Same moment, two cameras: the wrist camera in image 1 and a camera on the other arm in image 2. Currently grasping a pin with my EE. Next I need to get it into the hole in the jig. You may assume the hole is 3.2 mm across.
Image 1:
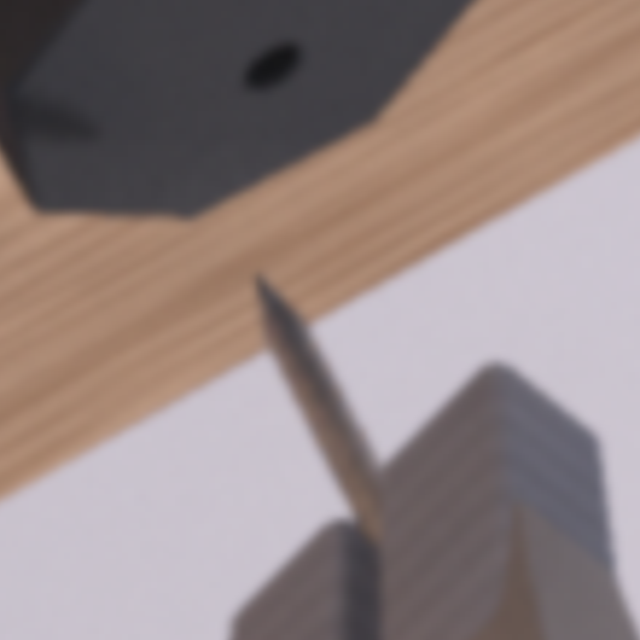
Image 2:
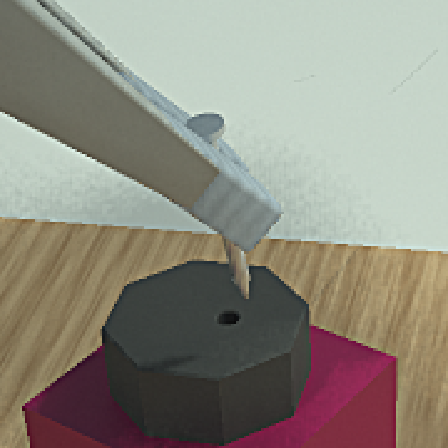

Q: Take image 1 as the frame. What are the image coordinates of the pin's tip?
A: [257, 275]
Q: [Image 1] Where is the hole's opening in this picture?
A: [273, 68]
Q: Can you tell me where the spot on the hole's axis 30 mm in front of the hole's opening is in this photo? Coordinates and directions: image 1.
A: [607, 566]
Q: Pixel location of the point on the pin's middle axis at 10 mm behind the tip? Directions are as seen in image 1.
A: [339, 436]
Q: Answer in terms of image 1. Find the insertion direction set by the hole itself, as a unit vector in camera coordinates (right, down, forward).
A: [-0.50, -0.62, 0.60]
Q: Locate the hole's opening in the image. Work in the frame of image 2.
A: [227, 317]
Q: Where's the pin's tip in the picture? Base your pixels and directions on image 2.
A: [246, 298]
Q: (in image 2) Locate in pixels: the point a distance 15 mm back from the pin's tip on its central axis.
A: [223, 205]
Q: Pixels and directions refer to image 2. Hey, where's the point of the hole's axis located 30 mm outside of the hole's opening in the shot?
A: [211, 119]
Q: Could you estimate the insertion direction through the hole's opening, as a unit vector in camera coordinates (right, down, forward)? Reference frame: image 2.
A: [0.05, 0.73, 0.68]
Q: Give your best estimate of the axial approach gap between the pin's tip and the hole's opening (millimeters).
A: 7.2
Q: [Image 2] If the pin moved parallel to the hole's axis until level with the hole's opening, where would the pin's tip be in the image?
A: [249, 343]
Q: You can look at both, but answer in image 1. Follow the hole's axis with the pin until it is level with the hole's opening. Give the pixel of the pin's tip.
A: [186, 164]
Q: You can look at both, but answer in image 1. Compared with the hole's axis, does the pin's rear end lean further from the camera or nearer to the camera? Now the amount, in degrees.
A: 8° nearer
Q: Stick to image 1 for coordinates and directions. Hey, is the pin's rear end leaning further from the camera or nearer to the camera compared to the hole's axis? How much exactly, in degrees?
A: 8° nearer
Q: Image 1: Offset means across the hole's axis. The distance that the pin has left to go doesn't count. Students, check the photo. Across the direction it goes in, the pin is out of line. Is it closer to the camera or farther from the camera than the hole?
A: Farther
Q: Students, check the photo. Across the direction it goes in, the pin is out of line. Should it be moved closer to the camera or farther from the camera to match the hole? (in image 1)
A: Closer
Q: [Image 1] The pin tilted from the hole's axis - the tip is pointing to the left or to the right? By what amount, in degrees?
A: 4° right
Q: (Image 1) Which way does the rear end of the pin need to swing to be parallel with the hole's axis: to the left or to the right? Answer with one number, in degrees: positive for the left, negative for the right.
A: -4
